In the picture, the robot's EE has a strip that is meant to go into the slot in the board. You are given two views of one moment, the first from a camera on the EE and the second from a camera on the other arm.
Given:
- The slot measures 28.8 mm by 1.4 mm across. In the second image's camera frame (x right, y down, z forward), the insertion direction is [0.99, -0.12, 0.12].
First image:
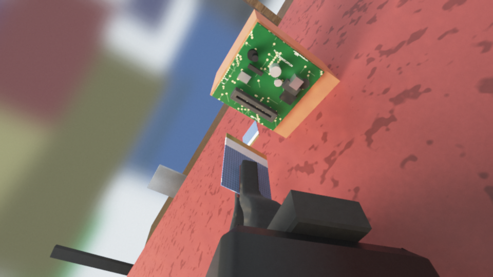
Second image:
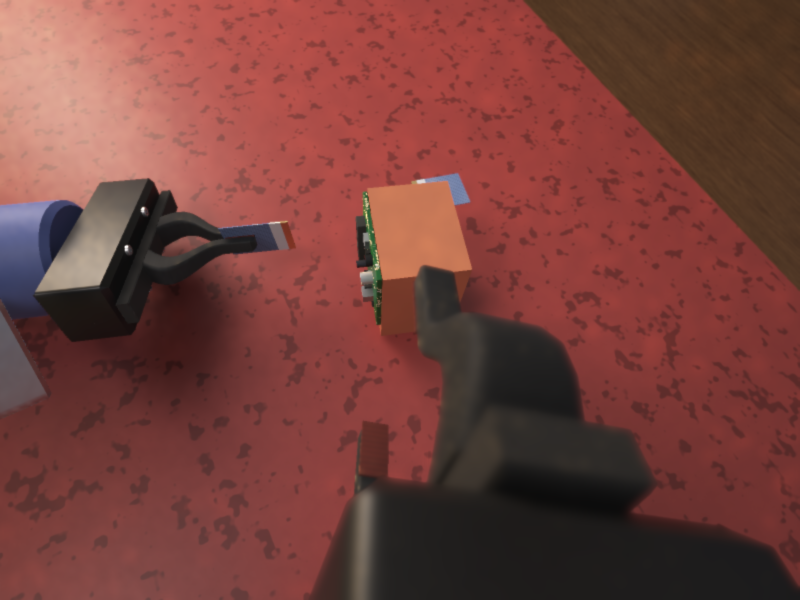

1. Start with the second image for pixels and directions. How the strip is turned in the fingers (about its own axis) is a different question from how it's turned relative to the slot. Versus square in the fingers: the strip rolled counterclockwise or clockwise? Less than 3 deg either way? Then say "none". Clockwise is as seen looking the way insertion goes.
clockwise
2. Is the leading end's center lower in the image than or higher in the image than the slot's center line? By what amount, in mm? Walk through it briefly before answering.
Leading end at (292, 235), slot at (357, 240)
Gap along the axis ≈ 36.1 mm
Pushed straight in, it lands at (355, 228)
Its miss has a component of 11.6 px up in the image
Scale that way ≈ 1.77 px/mm
Offset = 11.6 / 1.77 = 6.6 mm
Answer: 6.6 mm higher
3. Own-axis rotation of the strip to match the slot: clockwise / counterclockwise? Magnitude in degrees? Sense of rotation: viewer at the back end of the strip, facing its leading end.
4 deg counterclockwise
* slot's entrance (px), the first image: (254, 107)
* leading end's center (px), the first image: (247, 145)
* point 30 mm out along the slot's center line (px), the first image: (256, 132)
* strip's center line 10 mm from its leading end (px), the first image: (247, 157)
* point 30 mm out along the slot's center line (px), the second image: (304, 245)
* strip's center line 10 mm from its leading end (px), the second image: (274, 237)
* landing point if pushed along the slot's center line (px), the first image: (246, 113)
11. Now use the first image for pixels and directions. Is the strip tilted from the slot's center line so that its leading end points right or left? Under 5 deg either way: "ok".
ok
